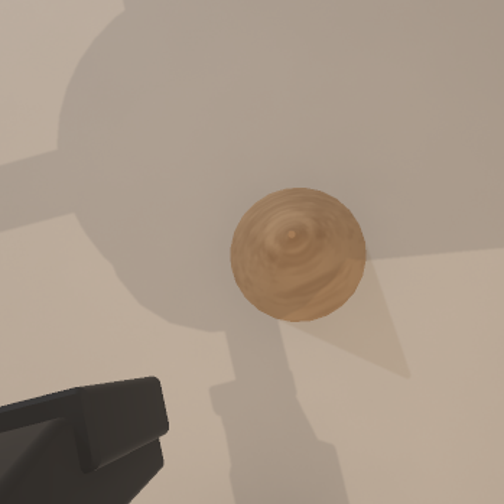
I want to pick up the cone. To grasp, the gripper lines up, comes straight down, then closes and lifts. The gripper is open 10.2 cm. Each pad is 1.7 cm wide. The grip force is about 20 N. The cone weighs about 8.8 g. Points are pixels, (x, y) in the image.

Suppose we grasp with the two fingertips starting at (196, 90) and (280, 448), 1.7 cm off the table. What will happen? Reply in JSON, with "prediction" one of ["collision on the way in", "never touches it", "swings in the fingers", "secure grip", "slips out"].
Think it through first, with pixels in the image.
Way in: clear.
The fingers overlap it by 0.4 cm from their tips.
They meet a corner or a slope.
That's too steep for friction to hold.
Answer: {"prediction": "slips out"}
